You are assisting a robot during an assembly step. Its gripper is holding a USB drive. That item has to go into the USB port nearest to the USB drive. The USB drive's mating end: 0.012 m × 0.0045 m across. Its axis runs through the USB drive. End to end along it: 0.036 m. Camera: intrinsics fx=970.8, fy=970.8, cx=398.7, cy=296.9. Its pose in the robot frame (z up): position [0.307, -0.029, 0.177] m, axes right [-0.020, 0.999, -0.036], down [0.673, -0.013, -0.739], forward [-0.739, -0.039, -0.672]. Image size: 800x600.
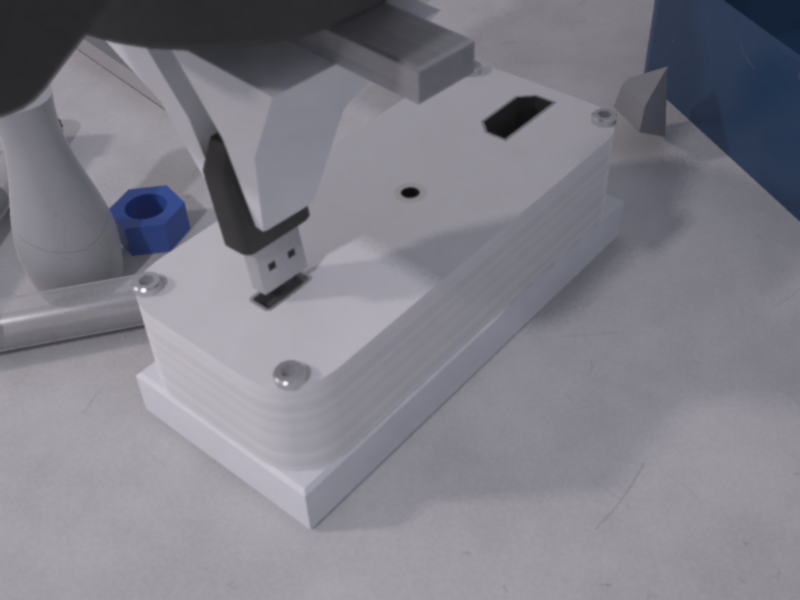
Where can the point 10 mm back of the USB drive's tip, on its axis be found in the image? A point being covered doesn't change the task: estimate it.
[270, 239]

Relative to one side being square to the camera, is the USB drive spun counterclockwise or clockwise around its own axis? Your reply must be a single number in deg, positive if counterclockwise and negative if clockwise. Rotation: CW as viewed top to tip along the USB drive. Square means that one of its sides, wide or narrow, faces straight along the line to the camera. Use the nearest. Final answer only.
31

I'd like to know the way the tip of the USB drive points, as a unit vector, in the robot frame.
[0.07, 0.10, -0.99]

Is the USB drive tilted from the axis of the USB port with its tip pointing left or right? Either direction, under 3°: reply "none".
right

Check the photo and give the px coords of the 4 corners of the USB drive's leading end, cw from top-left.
[252, 288], [295, 260], [308, 267], [265, 295]

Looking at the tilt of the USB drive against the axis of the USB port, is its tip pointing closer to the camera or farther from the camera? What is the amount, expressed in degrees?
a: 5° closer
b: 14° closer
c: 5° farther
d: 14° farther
a

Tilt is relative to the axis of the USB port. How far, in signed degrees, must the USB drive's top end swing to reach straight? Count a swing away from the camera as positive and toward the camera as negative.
-5°

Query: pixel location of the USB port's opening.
[281, 288]

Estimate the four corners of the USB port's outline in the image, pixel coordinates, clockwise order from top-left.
[251, 299], [293, 268], [310, 278], [268, 309]

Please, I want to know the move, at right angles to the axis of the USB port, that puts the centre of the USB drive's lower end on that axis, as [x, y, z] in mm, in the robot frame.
[0.9, -0.1, 0.0]

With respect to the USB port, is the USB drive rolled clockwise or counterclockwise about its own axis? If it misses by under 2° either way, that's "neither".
clockwise

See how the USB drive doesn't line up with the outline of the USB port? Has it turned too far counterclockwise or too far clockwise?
clockwise

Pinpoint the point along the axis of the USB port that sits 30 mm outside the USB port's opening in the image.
[262, 172]

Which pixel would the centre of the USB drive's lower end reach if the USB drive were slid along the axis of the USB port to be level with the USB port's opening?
[281, 285]

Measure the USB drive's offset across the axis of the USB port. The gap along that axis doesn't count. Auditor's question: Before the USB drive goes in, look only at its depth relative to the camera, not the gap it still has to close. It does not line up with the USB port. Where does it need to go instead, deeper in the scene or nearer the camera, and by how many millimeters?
Nearer the camera, 0.9 mm

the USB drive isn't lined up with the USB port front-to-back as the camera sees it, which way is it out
back, away from the camera

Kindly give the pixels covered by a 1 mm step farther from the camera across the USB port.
3.1

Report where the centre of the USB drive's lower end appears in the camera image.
[280, 277]

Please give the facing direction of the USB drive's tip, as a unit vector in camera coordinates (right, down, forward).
[0.14, 0.78, 0.61]
